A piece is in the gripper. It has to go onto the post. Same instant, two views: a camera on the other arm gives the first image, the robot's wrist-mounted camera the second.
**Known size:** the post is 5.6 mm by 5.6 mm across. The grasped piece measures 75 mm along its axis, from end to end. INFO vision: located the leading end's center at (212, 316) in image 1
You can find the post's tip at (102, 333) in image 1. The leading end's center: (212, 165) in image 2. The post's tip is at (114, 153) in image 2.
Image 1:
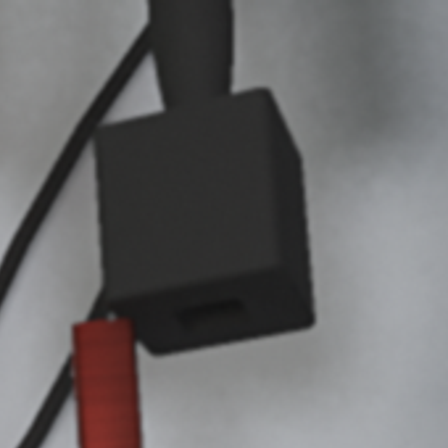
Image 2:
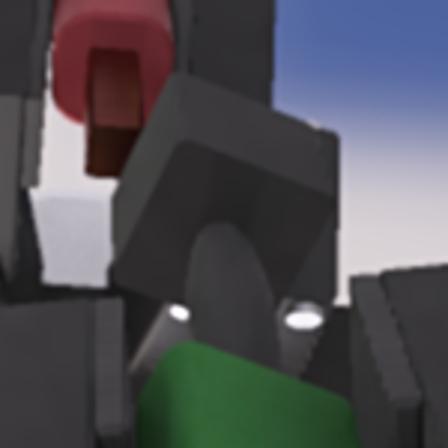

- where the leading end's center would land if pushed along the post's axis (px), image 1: (213, 324)
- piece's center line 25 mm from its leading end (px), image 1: (193, 52)
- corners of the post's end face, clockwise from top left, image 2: (88, 123), (146, 128), (139, 182), (83, 177)
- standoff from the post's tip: 0.8 mm
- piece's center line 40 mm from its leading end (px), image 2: (240, 379)

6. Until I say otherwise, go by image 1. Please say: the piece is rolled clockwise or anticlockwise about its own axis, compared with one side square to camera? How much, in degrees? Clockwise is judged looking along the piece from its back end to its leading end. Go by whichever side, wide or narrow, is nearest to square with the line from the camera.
clockwise, 13 degrees

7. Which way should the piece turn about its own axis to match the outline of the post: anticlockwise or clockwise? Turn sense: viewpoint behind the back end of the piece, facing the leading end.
anticlockwise
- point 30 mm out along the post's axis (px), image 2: (119, 289)
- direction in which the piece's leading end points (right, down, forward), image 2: [0.05, -0.54, 0.84]
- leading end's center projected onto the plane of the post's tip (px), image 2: (211, 163)
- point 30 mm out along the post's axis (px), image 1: (83, 27)
